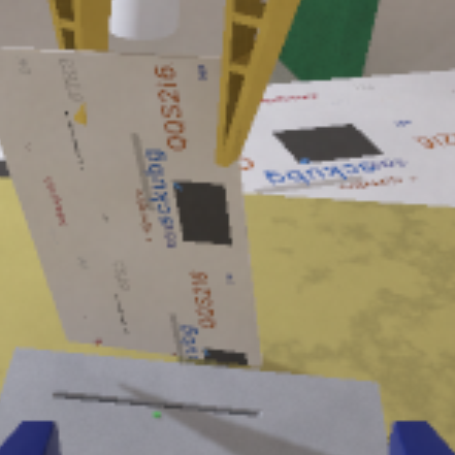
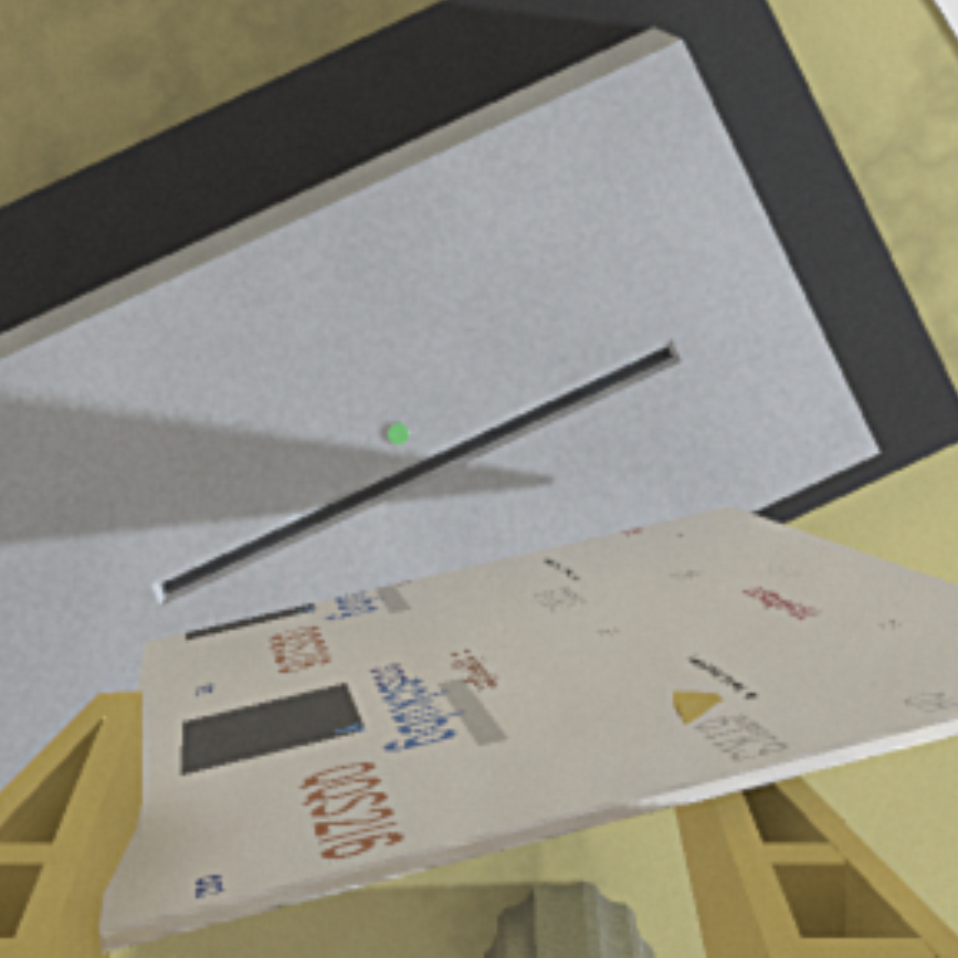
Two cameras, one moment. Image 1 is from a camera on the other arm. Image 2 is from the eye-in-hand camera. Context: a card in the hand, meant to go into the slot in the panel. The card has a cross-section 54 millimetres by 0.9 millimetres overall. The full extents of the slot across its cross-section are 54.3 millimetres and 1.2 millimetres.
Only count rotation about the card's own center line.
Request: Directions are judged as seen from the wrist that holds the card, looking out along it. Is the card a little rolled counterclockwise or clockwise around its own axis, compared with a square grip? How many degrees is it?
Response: 11 degrees counterclockwise
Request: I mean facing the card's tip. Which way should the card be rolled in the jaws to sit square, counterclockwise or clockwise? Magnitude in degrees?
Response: 11 degrees counterclockwise
